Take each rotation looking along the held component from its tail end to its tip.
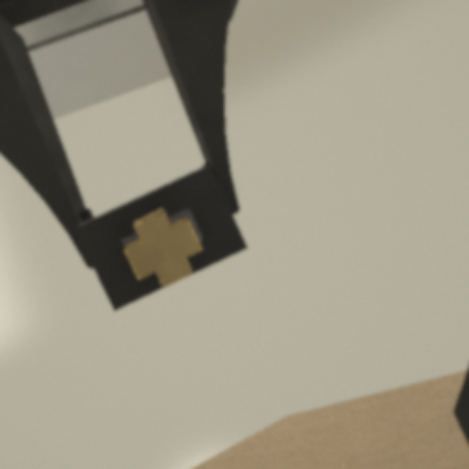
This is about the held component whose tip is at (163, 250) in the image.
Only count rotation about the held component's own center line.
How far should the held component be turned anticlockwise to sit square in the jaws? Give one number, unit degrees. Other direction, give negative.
4
